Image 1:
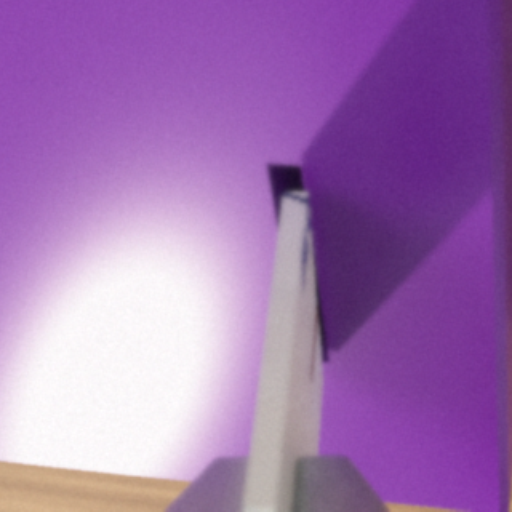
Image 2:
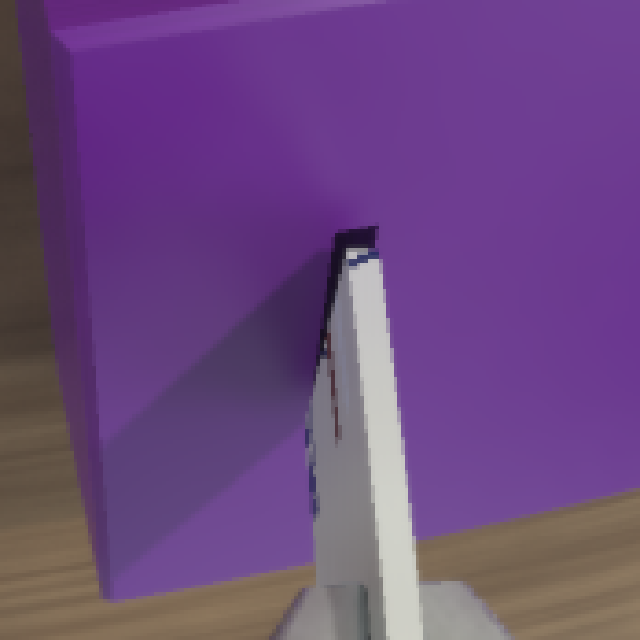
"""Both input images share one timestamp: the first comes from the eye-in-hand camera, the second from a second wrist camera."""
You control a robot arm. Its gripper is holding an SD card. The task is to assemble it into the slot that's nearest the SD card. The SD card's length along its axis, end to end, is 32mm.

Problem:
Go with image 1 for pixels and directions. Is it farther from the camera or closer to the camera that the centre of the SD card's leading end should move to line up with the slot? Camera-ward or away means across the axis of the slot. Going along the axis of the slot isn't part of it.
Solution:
closer
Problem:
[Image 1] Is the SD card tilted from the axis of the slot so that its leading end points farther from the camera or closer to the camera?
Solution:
farther
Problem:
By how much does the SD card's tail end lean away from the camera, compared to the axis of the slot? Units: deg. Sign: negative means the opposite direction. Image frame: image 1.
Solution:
-3
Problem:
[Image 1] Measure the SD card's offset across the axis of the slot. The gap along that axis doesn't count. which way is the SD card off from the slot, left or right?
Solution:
right
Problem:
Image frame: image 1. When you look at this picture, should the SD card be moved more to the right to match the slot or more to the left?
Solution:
left
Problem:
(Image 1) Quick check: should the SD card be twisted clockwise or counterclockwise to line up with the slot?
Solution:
counterclockwise
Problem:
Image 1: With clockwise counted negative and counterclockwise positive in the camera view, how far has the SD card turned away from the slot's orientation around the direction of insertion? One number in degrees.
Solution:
-3°
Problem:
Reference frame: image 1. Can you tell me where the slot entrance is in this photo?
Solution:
[300, 269]
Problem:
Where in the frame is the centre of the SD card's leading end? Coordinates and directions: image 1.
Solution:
[304, 291]
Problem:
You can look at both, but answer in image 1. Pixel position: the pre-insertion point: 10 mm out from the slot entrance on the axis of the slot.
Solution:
[272, 350]
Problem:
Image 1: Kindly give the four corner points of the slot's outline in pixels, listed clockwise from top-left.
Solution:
[266, 163], [300, 165], [329, 362], [299, 360]
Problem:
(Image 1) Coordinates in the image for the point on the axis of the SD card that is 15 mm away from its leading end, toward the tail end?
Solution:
[292, 421]
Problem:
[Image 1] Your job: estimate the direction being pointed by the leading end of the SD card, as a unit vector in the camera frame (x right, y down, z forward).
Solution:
[-0.01, -0.60, 0.80]
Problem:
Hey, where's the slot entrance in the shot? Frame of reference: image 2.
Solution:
[340, 328]
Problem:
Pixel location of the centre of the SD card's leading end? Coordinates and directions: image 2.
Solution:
[338, 343]
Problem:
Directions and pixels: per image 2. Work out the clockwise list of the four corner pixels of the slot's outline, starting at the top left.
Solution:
[334, 232], [378, 224], [346, 408], [308, 415]
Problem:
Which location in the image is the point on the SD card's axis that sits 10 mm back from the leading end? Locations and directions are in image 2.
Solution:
[351, 469]
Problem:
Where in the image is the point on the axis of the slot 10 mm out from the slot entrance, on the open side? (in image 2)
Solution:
[377, 448]
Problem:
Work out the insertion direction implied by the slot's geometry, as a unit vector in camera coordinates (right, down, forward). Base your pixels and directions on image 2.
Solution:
[-0.17, -0.75, 0.64]
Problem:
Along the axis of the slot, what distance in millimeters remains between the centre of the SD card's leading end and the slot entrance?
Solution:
1.7 mm
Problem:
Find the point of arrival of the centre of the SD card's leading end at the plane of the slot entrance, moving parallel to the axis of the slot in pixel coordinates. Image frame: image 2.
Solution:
[332, 323]
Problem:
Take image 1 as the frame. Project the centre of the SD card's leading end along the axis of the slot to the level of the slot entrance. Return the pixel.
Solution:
[309, 278]
